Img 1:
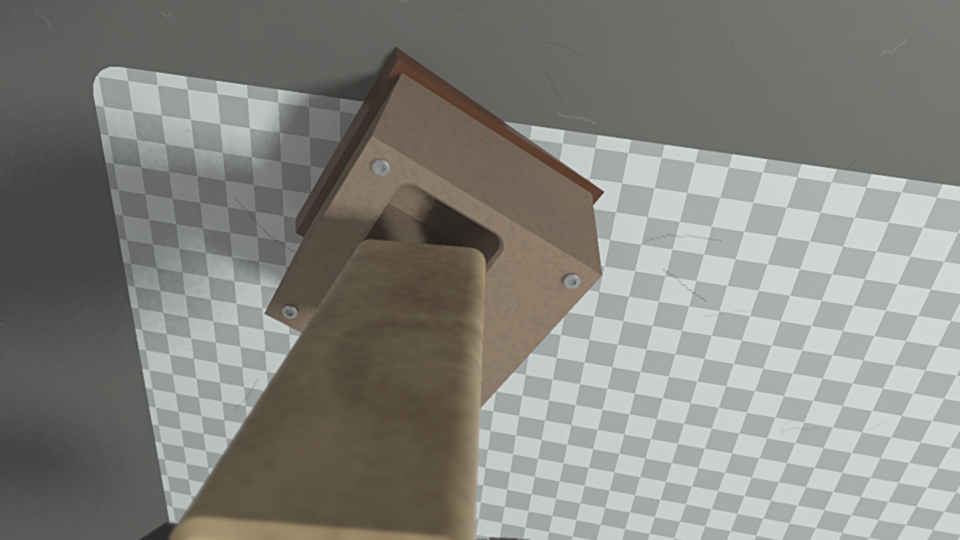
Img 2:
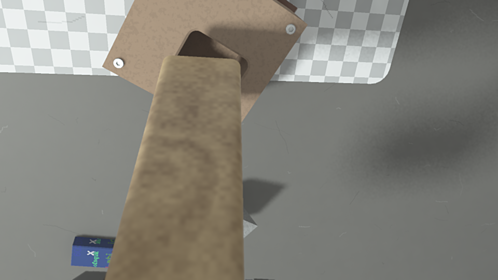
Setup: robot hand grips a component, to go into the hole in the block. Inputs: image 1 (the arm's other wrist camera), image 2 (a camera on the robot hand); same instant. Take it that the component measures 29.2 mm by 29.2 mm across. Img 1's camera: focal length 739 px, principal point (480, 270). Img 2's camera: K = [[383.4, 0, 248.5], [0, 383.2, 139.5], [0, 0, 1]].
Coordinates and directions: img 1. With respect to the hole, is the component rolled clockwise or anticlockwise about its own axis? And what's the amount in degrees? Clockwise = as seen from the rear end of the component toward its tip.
anticlockwise, 29°

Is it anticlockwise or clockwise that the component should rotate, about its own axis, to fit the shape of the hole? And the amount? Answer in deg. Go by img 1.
clockwise, 29°

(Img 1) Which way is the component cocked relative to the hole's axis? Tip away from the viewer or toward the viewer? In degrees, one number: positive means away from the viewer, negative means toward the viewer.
+16
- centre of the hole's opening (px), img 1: (424, 254)
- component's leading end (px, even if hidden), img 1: (418, 303)
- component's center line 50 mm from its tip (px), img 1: (388, 407)
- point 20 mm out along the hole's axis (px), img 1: (413, 300)
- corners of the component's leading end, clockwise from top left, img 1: (361, 242), (481, 252), (471, 361), (358, 352)
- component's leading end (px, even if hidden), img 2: (202, 87)
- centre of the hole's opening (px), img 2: (206, 73)
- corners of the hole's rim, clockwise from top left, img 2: (193, 27), (251, 63), (217, 115), (161, 84)
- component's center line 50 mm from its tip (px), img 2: (191, 182)
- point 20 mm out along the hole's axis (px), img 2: (204, 88)
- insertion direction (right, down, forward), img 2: [-0.08, -0.45, 0.89]
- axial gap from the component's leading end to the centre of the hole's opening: 20.3 mm
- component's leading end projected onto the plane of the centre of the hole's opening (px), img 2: (203, 72)
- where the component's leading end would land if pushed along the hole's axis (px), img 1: (429, 256)

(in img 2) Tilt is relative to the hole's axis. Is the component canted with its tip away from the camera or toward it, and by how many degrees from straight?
Tip toward the camera, 16°

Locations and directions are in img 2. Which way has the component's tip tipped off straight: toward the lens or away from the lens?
Toward the lens, by 16°.
